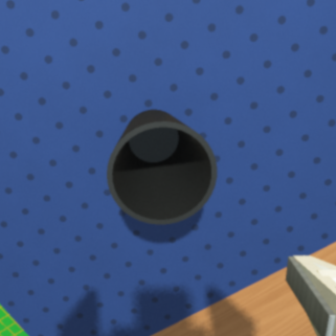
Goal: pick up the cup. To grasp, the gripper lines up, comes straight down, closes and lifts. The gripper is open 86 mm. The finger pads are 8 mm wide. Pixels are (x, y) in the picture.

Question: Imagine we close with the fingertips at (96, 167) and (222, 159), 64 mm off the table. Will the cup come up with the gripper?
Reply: Yes
